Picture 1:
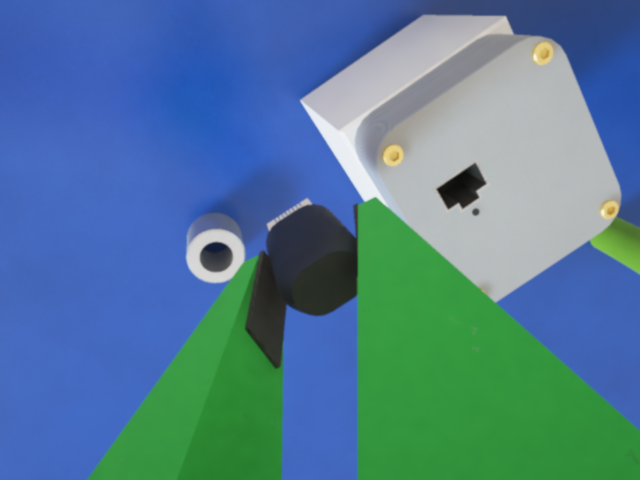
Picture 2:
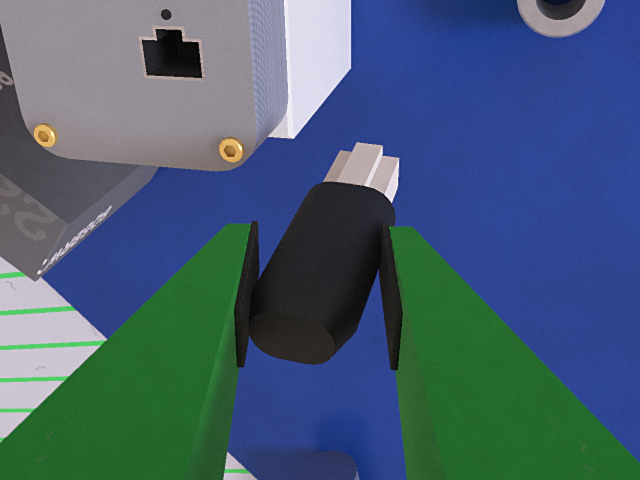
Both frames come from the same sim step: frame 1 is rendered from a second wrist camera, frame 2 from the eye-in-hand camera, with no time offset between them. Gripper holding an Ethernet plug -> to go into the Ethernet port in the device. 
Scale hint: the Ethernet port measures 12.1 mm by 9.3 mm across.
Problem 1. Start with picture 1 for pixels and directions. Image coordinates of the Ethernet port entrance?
(461, 186)

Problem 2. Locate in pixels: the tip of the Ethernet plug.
(294, 222)

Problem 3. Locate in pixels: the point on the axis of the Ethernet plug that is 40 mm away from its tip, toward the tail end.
(320, 268)

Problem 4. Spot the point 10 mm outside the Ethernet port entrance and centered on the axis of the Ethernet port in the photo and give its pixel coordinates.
(478, 197)

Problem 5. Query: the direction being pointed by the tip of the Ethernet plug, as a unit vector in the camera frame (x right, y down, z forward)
[-0.16, -0.24, 0.96]

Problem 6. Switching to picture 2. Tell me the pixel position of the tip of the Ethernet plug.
(369, 168)

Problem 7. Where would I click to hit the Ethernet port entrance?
(172, 58)

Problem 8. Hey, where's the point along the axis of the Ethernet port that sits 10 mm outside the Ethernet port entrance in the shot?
(149, 72)

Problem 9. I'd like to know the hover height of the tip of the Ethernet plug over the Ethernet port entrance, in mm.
2.6 mm

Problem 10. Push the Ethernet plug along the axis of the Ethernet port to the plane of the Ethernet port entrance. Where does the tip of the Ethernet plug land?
(371, 163)

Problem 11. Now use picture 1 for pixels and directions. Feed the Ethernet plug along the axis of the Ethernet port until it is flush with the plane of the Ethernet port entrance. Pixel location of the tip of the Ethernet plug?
(292, 218)

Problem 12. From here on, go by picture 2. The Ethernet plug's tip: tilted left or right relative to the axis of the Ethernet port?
Right

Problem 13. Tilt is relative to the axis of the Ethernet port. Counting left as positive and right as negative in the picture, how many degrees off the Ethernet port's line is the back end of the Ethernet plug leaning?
2°

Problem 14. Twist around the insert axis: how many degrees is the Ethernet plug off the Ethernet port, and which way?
2°, clockwise

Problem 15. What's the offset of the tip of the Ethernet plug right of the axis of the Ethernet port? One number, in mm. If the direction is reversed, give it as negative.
40.9

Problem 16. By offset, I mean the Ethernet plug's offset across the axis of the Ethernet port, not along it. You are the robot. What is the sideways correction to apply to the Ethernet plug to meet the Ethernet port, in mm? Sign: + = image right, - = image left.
-40.9 mm

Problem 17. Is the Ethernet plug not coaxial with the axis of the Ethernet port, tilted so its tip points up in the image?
Yes

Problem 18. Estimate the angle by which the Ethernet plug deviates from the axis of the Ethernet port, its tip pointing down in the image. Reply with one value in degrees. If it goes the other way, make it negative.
-7

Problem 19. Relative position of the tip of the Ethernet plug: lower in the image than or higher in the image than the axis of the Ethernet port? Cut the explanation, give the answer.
Lower

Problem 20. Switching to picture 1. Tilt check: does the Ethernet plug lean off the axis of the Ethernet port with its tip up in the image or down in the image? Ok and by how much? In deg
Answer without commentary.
Down, 7 deg

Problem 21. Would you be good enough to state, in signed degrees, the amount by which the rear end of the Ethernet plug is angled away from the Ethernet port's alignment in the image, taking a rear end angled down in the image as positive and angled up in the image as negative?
-7°
